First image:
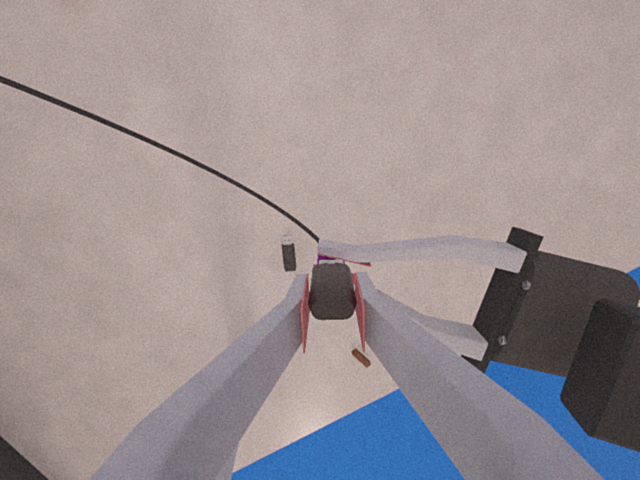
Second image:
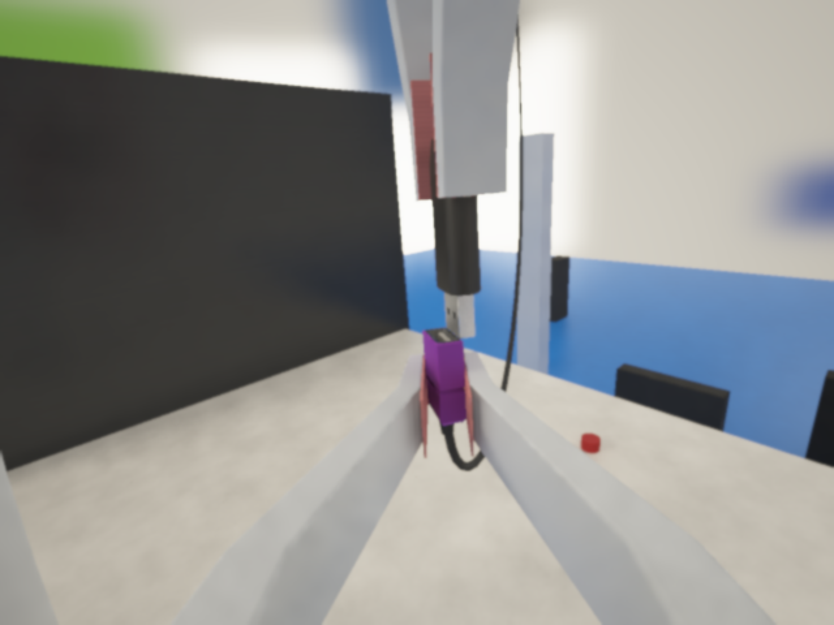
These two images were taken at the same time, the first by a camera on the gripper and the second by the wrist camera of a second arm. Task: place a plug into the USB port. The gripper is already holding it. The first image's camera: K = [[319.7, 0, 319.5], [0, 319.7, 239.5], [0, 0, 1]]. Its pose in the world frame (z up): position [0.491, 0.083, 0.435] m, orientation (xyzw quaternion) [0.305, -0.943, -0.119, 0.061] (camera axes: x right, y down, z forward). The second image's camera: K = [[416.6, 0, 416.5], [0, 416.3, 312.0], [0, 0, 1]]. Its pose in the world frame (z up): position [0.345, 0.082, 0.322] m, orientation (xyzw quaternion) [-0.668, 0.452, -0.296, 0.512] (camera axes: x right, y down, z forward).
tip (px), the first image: (331, 263)
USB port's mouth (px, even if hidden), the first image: (331, 273)
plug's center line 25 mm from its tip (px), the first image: (331, 282)
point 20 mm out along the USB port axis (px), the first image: (331, 289)
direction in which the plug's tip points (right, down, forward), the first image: [0.02, -0.25, 0.97]
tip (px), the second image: (460, 332)
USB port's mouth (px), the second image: (441, 335)
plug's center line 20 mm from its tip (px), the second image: (456, 260)
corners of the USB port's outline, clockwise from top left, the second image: (427, 330), (443, 328), (457, 339), (439, 342)
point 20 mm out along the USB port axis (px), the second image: (437, 263)
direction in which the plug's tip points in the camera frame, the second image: [0.07, 0.97, 0.24]
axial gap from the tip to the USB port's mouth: 0 mm
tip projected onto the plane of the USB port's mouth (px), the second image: (460, 332)
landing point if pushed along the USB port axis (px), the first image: (331, 263)
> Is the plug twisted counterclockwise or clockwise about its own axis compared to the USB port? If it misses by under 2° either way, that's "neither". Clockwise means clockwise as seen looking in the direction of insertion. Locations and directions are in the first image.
neither
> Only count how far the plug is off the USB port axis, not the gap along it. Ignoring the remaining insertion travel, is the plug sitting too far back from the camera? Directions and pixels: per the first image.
No.
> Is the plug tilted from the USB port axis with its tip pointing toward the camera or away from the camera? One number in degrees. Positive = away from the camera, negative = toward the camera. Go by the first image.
0
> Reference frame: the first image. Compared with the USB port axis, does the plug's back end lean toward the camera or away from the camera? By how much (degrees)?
0°
